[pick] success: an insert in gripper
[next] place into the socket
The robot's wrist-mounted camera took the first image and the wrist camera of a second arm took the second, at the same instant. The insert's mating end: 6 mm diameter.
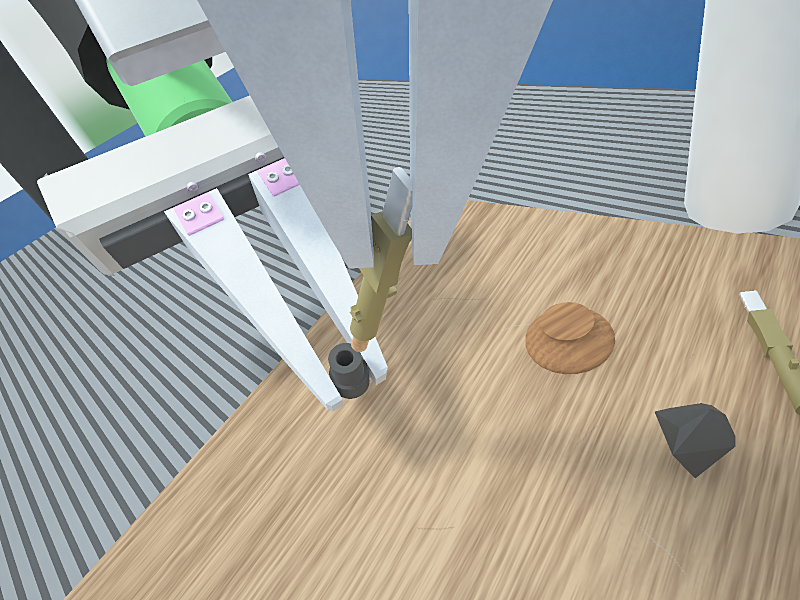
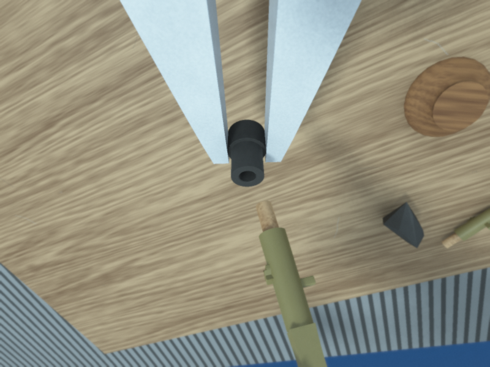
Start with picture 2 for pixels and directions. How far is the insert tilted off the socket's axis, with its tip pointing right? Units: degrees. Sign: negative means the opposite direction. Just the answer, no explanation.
-12
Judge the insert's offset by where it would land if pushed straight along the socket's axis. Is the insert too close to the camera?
No.
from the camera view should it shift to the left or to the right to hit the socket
to the left
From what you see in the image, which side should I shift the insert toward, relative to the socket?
The left
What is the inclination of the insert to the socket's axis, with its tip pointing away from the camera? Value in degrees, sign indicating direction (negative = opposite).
-5
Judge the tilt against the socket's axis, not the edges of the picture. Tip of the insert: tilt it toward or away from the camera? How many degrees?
Away, 5°
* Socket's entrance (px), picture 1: [344, 357]
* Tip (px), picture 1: [359, 345]
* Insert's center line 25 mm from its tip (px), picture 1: [369, 309]
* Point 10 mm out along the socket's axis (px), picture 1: [341, 346]
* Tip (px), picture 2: [263, 204]
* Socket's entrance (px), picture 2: [247, 176]
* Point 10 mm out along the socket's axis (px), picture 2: [248, 198]
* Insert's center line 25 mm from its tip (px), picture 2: [282, 269]
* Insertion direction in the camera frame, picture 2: [-0.02, -0.80, 0.60]
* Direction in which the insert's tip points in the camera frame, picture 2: [-0.23, -0.82, 0.53]
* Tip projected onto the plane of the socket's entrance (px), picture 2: [261, 181]
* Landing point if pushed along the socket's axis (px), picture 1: [361, 357]
